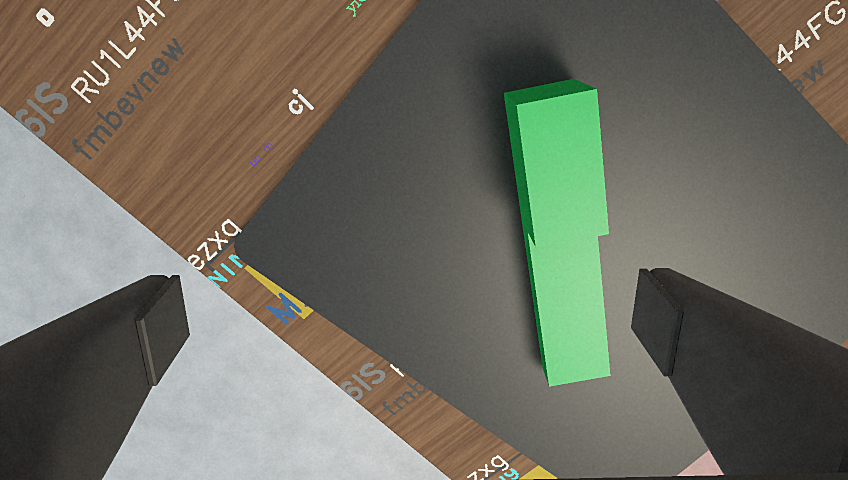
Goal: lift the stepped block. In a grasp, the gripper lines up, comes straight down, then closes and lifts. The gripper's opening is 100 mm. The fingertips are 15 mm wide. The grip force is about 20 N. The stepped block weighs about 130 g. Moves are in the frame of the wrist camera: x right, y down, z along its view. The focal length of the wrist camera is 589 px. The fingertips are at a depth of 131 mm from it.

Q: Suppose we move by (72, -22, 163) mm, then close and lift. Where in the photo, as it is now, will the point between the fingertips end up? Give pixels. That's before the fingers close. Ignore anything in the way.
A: (562, 223)

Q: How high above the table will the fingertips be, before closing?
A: 19 mm

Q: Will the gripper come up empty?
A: No.

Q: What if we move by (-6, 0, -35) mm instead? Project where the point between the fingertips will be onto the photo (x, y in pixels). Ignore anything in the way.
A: (372, 323)

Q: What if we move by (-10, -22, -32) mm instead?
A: (346, 191)

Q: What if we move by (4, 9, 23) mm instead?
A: (430, 325)

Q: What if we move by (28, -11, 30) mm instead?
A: (514, 249)

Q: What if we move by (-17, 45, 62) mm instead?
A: (362, 418)

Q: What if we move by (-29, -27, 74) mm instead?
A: (332, 203)

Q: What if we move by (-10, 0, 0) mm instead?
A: (367, 301)
